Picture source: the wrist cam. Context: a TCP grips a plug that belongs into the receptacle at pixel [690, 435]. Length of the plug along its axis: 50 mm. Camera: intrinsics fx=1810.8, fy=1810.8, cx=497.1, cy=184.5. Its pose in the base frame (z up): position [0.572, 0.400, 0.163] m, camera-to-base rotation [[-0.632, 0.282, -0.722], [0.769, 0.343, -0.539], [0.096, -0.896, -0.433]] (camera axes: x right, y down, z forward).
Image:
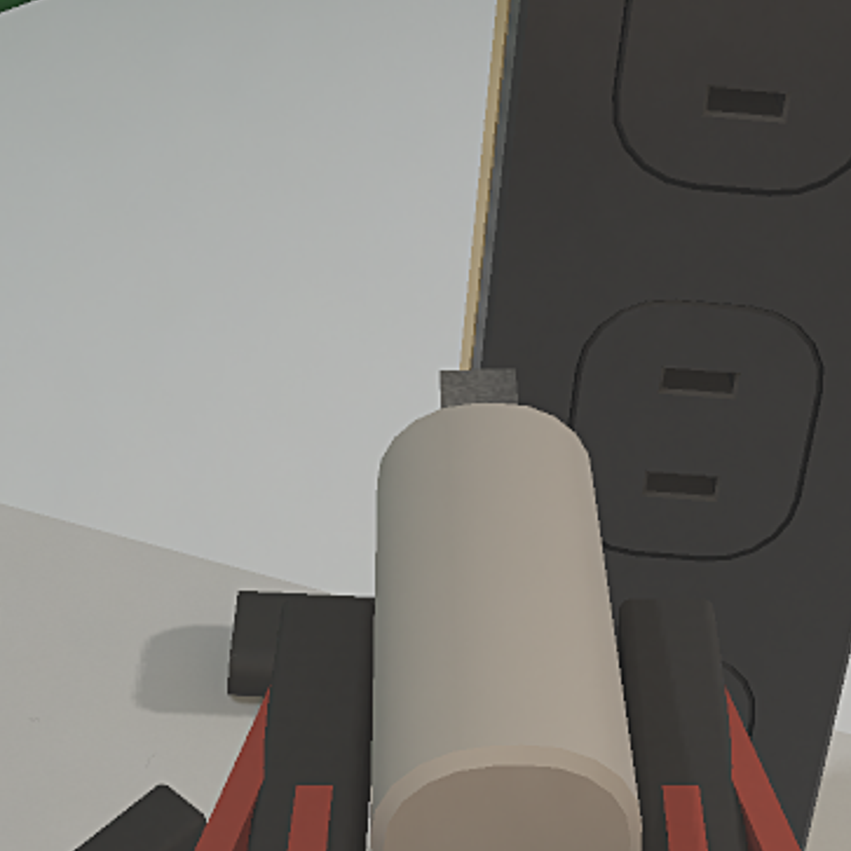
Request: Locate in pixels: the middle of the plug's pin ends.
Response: (477, 434)
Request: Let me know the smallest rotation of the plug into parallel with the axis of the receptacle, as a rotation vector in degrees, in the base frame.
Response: [2, -3, -3]
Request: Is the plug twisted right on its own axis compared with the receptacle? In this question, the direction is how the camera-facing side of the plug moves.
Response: no
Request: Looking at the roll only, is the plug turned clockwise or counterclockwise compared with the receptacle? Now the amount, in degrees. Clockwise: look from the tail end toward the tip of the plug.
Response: 5.5° counterclockwise
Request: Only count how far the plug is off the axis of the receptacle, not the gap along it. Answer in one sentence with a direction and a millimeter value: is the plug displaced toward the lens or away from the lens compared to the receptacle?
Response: It is displaced 19.4 mm toward the lens.
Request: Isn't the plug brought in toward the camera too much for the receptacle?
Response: Yes
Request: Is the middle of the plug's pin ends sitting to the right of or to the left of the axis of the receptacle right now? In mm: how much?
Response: 19.7 mm left
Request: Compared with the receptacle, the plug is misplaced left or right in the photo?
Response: Left
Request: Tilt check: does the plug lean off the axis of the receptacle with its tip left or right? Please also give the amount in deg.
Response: 2.2° left
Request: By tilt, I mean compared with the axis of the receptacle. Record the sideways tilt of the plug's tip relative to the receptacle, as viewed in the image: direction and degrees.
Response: Left, 2.2°
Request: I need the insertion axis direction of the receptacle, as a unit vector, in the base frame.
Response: [-0.77, -0.63, 0.00]
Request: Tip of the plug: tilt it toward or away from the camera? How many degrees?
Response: Away, 4.3°
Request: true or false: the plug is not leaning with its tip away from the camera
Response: true
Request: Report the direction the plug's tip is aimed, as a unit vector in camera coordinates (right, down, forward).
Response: [-0.05, -0.50, 0.87]
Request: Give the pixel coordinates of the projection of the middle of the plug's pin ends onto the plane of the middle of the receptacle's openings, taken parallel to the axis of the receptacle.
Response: (480, 286)
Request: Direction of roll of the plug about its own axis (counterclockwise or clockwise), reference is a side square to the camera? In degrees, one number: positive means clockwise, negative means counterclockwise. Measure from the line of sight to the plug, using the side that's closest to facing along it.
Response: +2.5
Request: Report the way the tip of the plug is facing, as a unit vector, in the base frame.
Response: [-0.74, -0.67, 0.07]
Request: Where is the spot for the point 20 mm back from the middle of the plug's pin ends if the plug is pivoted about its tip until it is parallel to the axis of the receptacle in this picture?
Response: (475, 582)
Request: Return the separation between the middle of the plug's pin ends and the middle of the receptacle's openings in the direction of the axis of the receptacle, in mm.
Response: 26.1
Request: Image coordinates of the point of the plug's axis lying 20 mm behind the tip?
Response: (487, 597)
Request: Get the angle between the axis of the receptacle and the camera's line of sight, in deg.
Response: 34.2
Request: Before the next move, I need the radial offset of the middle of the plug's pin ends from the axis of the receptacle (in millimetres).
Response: 27.7
